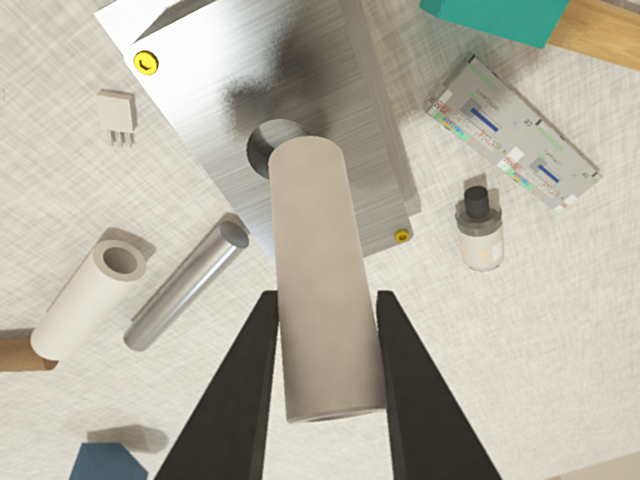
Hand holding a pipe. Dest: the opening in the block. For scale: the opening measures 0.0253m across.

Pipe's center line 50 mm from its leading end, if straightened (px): (326, 270)
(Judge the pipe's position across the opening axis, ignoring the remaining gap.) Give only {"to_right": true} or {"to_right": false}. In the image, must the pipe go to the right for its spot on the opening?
{"to_right": false}
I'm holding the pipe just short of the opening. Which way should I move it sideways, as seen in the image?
Left.
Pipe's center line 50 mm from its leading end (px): (325, 307)
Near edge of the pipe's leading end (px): (303, 136)
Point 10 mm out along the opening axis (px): (282, 166)
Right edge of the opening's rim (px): (315, 148)
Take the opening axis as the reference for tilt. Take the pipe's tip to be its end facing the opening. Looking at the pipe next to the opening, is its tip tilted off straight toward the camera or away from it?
Its tip is tilted off toward the camera.
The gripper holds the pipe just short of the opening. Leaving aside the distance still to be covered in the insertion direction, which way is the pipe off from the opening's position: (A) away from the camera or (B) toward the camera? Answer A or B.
B
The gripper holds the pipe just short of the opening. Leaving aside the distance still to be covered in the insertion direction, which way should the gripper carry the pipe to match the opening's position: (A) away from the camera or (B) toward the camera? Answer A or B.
A
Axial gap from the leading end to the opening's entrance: 15.1 mm
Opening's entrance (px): (281, 152)
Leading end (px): (306, 163)
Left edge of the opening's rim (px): (246, 156)
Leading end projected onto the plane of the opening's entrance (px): (302, 142)
